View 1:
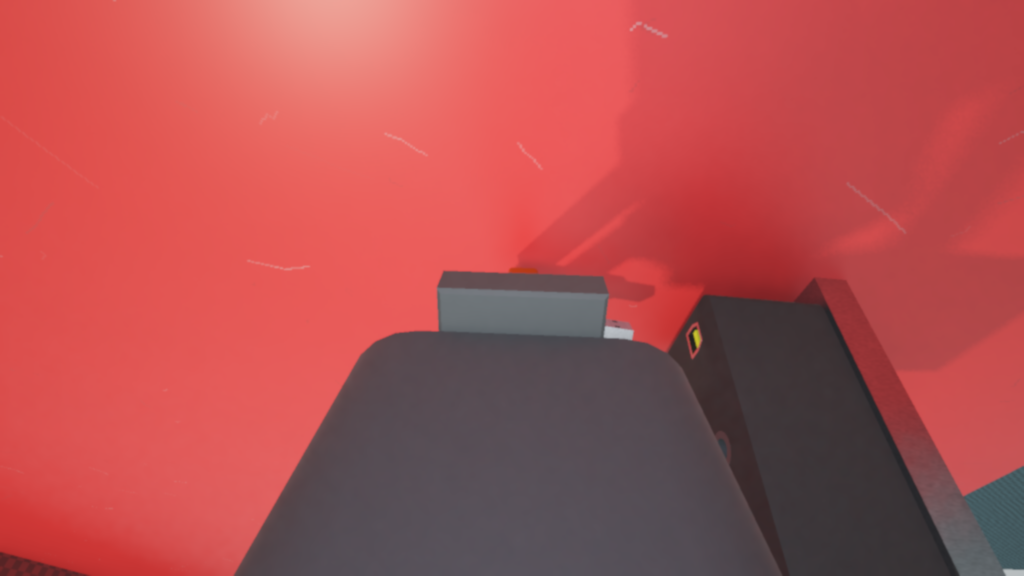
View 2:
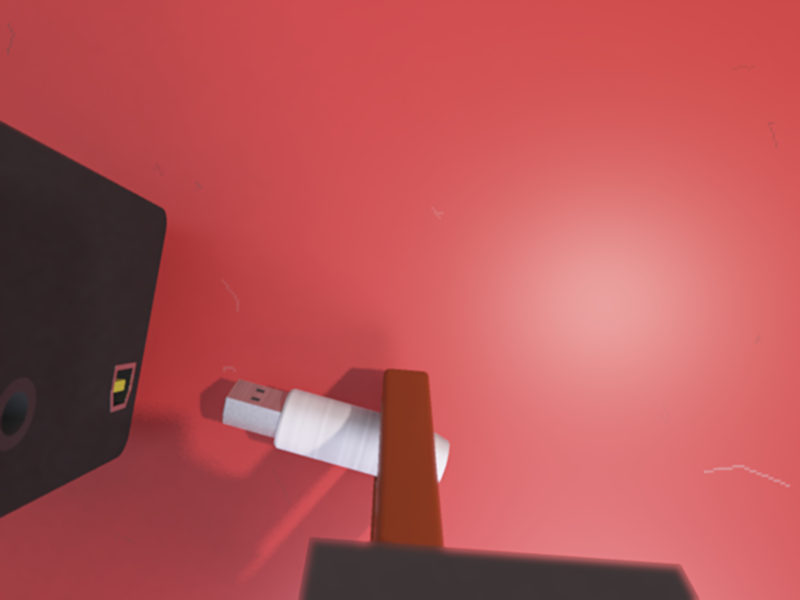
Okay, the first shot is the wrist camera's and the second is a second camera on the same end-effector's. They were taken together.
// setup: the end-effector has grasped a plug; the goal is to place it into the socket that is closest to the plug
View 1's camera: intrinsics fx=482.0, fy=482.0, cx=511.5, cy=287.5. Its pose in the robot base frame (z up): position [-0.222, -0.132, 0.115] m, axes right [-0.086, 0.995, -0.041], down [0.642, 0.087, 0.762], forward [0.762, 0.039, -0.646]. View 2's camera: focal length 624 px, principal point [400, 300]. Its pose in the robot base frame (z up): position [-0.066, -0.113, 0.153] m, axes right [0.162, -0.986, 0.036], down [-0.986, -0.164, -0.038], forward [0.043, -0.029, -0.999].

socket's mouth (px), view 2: [122, 386]

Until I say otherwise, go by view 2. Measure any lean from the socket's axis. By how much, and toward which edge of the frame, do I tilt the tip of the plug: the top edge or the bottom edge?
7° toward the bottom edge

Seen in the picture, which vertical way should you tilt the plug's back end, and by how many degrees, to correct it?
Up, 7°
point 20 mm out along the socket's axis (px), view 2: [214, 401]

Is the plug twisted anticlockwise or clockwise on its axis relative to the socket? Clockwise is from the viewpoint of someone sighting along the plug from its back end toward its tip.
anticlockwise

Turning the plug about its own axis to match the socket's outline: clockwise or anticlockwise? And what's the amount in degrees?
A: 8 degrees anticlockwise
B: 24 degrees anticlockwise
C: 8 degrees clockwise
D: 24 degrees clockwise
D
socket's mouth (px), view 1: [694, 338]
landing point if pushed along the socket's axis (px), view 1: [694, 341]

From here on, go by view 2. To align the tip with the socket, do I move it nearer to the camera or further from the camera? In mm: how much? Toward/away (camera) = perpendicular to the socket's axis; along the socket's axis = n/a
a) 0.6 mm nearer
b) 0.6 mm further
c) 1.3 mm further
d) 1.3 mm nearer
b
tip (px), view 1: [628, 335]
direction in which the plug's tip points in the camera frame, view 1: [0.98, 0.16, 0.13]
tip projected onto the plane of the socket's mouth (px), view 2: [121, 384]
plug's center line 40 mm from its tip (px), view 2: [408, 452]
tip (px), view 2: [229, 401]
